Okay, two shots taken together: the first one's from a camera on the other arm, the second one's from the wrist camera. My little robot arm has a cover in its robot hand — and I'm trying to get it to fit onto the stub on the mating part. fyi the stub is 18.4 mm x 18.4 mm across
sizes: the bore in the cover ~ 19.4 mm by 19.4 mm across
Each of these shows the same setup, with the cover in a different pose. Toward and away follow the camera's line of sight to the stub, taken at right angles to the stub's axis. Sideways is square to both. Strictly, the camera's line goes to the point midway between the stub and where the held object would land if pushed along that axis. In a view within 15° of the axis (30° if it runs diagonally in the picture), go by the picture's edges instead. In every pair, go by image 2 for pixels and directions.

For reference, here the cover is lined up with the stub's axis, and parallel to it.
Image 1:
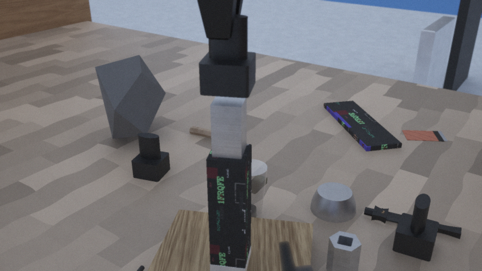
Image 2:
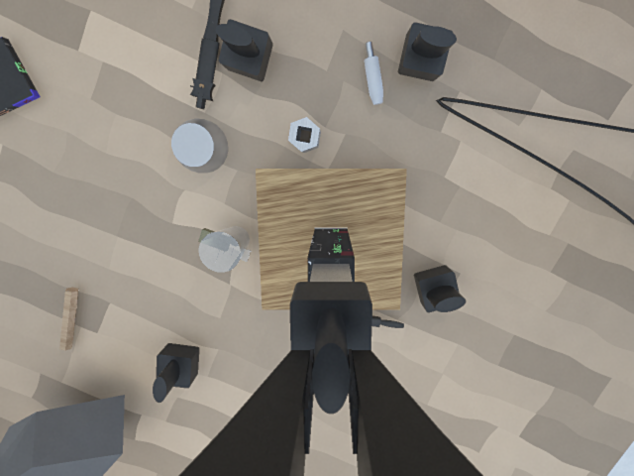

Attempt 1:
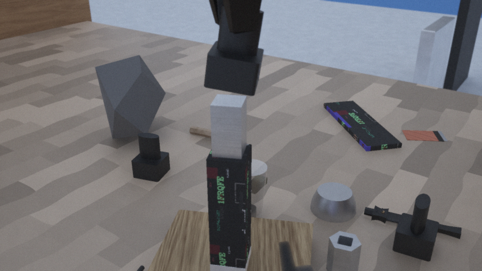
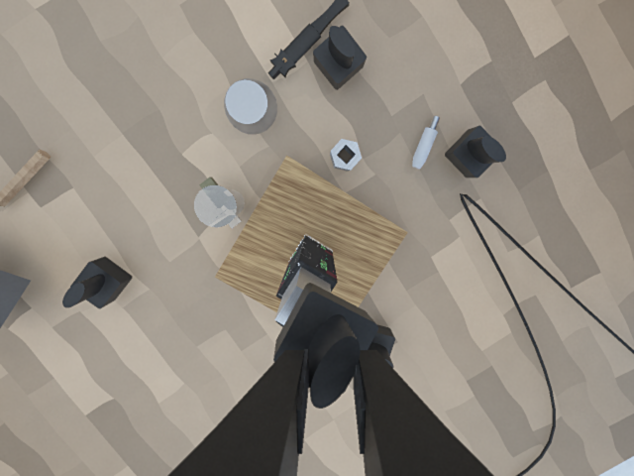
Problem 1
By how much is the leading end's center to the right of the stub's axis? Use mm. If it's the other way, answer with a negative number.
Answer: 8

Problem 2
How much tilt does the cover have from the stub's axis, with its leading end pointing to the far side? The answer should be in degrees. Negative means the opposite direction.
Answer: 7

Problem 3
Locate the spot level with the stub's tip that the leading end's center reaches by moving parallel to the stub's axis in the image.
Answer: [321, 314]

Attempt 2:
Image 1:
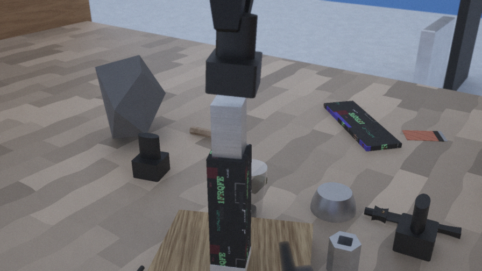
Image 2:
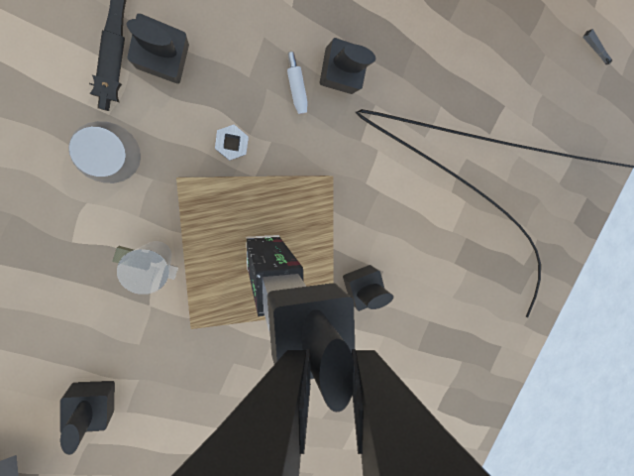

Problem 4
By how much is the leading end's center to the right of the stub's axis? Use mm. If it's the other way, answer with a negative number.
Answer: 4

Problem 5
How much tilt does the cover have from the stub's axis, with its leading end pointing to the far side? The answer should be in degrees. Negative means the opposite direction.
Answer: 3

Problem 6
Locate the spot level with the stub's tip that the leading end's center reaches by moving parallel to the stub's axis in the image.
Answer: [300, 311]

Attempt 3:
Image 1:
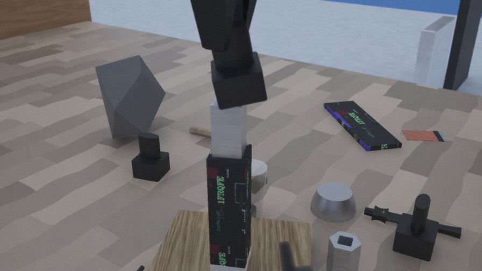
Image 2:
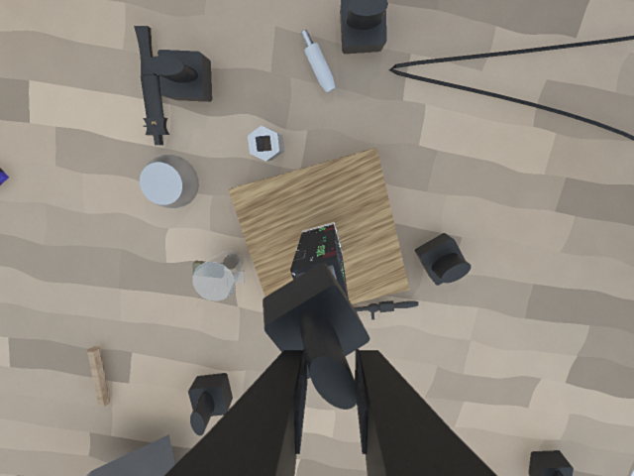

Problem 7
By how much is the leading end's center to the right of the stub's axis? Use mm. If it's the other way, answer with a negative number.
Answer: -3

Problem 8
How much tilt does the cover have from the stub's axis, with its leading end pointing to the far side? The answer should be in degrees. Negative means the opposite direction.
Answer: -5

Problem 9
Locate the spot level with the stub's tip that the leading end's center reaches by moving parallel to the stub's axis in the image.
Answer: [311, 301]

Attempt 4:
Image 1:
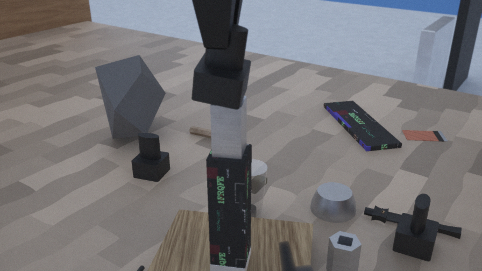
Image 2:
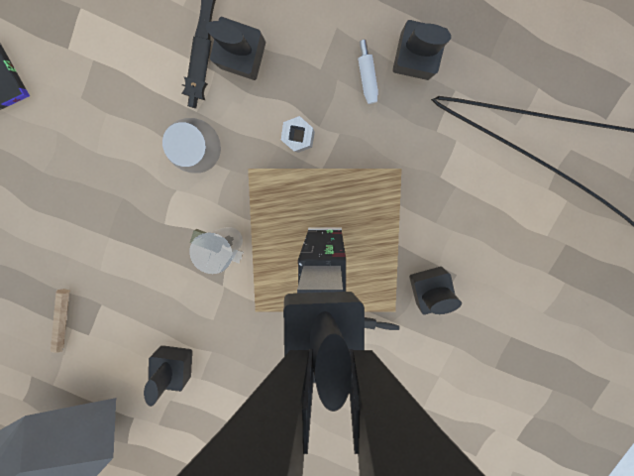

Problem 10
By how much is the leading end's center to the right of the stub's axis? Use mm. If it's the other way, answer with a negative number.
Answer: 0

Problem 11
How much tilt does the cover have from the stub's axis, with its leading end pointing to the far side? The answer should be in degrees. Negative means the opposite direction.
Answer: 10

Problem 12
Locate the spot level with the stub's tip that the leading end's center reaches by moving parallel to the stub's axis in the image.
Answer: [320, 322]
